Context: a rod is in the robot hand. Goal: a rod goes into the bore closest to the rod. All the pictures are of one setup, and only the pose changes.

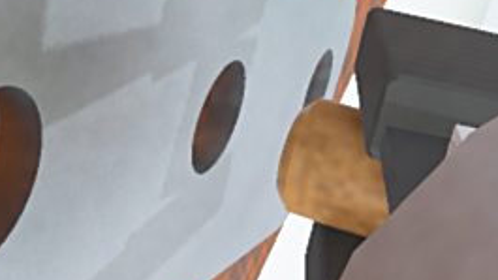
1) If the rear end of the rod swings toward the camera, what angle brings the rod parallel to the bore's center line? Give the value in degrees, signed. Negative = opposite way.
-1
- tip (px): (294,151)
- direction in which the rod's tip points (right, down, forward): [-0.93, -0.25, 0.25]

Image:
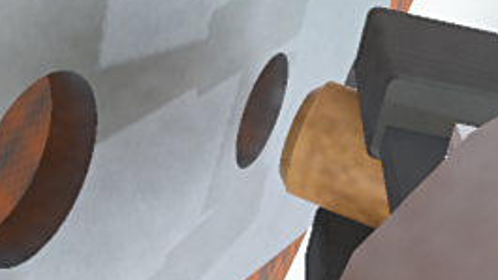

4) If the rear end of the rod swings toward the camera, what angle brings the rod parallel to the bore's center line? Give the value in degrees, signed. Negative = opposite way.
+2
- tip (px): (298,132)
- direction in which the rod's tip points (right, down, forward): [-0.92, -0.33, 0.23]

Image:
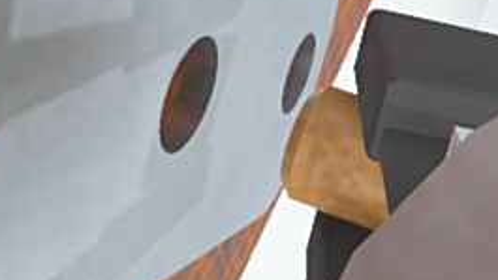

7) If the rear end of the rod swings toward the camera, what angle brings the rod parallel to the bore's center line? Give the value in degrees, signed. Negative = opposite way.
+2
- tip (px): (298,137)
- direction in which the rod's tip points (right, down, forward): [-0.93, -0.31, 0.20]

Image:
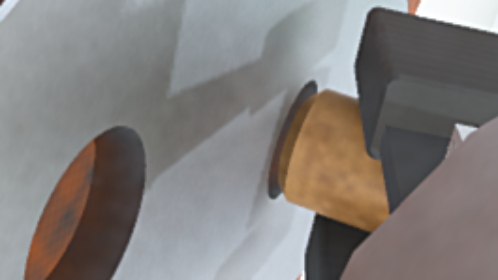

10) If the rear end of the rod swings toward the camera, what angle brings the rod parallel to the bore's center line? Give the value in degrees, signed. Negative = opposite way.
0
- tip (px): (296,141)
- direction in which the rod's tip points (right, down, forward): [-0.92, -0.30, 0.24]

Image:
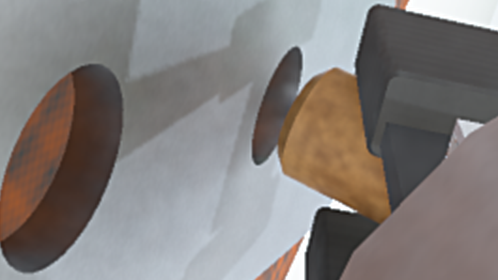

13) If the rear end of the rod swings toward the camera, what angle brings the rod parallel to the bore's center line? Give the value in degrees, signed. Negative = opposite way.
-3
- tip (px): (301,116)
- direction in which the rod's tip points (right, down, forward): [-0.87, -0.40, 0.30]

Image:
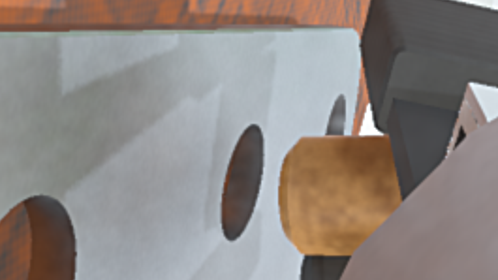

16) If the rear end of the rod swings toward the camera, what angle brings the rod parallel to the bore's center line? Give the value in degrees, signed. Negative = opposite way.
-3
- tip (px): (292,195)
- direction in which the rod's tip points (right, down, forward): [-0.96, 0.05, 0.26]

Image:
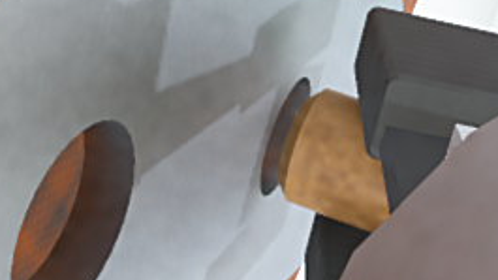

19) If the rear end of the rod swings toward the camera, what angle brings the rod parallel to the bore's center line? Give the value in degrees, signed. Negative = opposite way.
0
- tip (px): (296,140)
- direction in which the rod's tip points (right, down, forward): [-0.92, -0.30, 0.24]
